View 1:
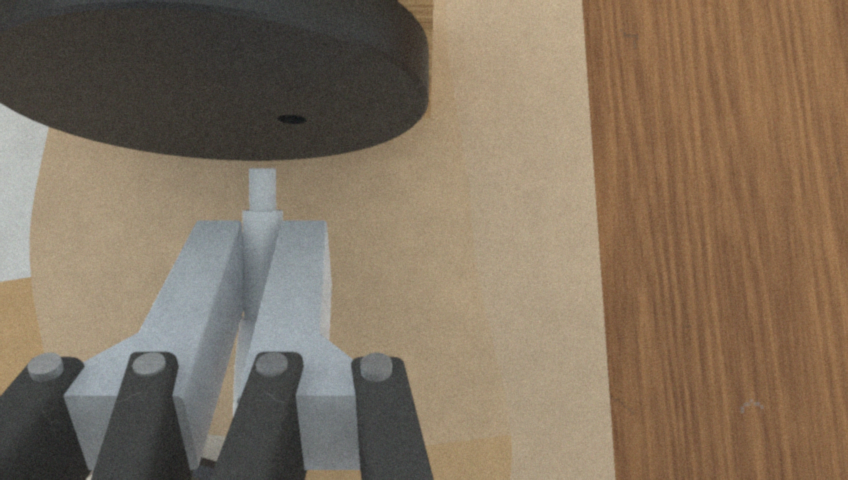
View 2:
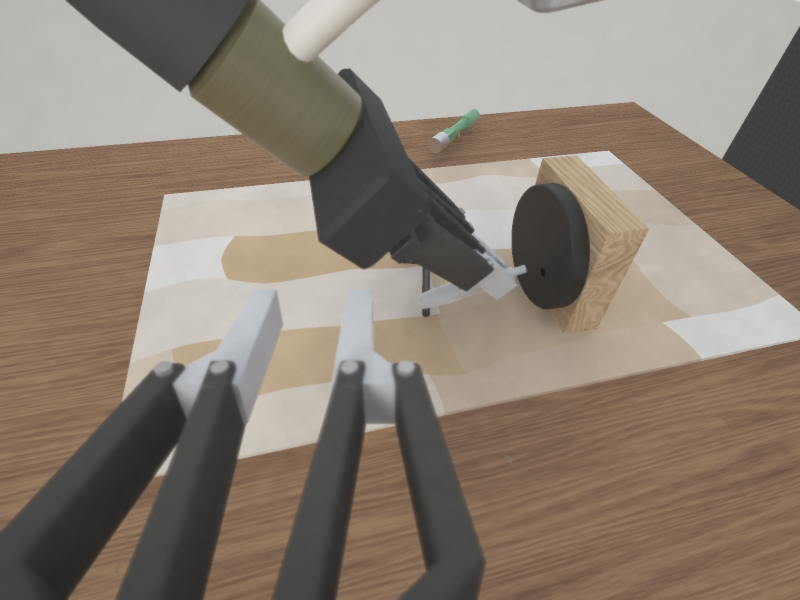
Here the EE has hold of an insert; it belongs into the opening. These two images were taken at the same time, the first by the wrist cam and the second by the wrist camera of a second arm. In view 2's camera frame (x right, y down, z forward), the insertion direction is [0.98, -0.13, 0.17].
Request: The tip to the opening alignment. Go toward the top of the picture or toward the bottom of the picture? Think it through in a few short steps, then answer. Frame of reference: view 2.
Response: Tip at (525, 268), opening at (542, 272)
Gap along the axis ≈ 9.6 mm
Pushed straight in, it lands at (539, 266)
Its miss has a component of 5.8 px toward the top of the picture
Scale that way ≈ 1.6 px/mm
Offset = 5.8 / 1.6 = 3.6 mm
Final answer: down
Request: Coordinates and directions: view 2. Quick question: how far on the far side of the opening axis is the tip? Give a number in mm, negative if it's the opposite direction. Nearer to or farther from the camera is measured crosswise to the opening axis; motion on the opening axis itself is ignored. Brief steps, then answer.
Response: View 2: tip at (525, 268), opening at (542, 272)
View 1: tip at (262, 168), opening at (292, 119)
Let g be the gap along the axis, d the offset away from view 2's camera, and s the offset downward in view 2
s ≈ -3.6 mm
In view 2 it looks 10.3 mm out along the axis: 0.88 g + 0.47 d = 10.3
In view 1 it looks -5.3 mm across the axis (right is positive): -0.59 d + 0.81 s = -5.3
Solving: g = 9.5 mm, d = 4.0 mm
Final answer: 4.0
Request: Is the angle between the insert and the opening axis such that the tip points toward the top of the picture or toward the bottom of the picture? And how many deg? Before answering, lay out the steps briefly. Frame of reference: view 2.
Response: Tip at (525, 268)
50 mm back along its center line: (448, 293)
If it were straight, that would be at (448, 278)
The difference has a component of 14.9 px toward the bottom of the picture
At about 1.61 px/mm, that's 14.9 / 1.61 = 9.3 mm
Its tail end leans asin(9.3 / 50) = 11° that way, so its tip points toward the top of the picture
Final answer: up, 11°
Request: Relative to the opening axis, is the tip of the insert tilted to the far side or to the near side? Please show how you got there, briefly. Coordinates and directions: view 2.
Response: If it were straight, the insert would be seen about 64° from end-on
It's seen about 76° from end-on
Its tail end leans 76 - 64 = 12° to the far side, so its tip points to the near side
Final answer: near side
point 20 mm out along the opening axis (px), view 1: (288, 222)
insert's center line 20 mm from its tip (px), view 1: (263, 273)
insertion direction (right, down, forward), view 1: [0.00, -0.98, 0.18]
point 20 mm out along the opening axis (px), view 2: (512, 276)
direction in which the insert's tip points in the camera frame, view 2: [0.95, -0.31, -0.03]
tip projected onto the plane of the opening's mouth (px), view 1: (264, 119)
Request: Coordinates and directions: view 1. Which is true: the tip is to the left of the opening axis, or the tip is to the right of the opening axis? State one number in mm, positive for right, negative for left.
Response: -5.2
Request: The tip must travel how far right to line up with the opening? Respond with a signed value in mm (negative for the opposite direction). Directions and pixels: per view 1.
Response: 5.2
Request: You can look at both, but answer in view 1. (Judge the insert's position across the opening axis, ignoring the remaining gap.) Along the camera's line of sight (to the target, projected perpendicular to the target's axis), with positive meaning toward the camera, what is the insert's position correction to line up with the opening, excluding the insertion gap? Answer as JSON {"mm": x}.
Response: {"mm": 1.2}
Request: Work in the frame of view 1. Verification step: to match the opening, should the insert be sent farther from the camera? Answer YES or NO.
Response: NO
